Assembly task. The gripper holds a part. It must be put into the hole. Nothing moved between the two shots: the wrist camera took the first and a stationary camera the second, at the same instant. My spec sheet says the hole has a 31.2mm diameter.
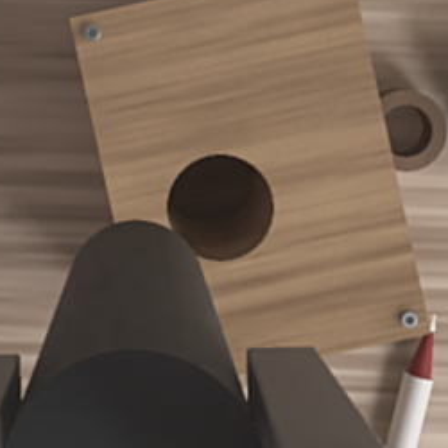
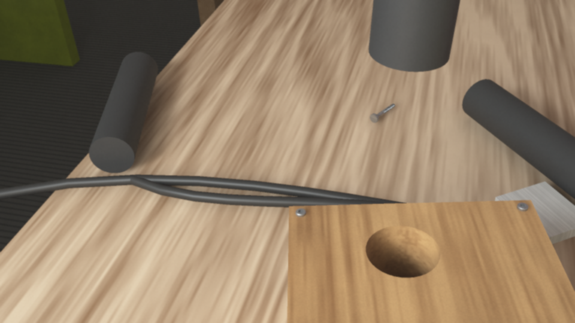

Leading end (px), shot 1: [136, 288]
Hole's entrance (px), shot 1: [220, 207]
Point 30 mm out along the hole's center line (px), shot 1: [227, 226]
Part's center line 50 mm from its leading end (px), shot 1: [135, 337]
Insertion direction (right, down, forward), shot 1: [0.01, 0.00, 1.00]
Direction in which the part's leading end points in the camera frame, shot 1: [0.01, 0.06, 1.00]
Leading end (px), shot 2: [408, 52]
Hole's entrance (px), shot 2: [402, 250]
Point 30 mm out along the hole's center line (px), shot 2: [407, 196]
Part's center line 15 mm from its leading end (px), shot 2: [414, 15]
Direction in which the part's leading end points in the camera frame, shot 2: [-0.01, 0.80, 0.60]
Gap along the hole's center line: 80.3 mm
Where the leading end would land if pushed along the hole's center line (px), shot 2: [396, 212]
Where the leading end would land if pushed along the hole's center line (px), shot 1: [137, 224]

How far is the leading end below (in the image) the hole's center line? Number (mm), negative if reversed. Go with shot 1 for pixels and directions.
4.8

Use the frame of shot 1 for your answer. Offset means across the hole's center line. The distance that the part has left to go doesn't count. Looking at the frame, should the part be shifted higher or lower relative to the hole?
Higher

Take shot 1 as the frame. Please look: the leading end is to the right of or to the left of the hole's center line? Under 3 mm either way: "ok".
Left

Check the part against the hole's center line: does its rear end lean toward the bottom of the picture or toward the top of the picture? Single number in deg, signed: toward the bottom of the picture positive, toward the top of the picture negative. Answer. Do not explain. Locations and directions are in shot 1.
-3

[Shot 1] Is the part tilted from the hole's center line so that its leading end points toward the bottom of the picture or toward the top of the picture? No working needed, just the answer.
Down

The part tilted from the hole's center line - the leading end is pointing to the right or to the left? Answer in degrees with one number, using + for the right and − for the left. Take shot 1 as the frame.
0

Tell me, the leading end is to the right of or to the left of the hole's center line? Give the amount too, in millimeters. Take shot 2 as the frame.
Left, 4.1 mm

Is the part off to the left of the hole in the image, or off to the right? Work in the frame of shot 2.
It's off to the left.
